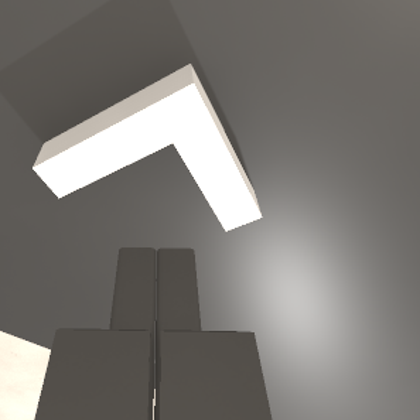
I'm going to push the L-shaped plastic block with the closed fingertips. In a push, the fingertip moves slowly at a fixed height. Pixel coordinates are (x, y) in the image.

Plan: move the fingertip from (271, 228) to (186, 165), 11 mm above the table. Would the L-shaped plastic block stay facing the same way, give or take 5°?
Yes.

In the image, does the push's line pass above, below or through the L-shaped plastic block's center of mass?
Through it

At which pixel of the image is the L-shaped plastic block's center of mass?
(163, 149)

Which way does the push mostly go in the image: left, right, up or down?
left
